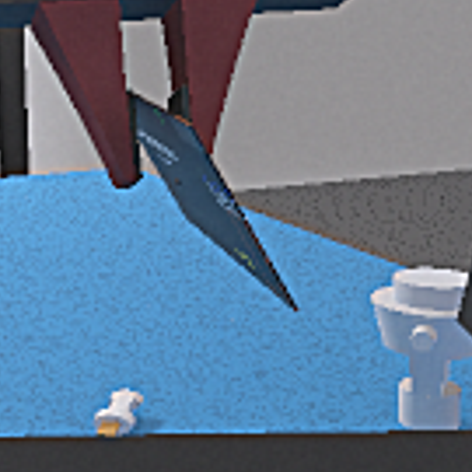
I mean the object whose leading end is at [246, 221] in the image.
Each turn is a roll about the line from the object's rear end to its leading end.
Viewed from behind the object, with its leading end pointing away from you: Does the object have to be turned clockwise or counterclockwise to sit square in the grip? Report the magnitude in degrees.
30° counterclockwise
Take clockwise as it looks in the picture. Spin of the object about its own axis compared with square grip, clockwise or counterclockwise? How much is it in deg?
30° counterclockwise
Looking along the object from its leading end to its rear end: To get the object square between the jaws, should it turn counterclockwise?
no
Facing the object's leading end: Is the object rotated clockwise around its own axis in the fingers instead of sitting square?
no
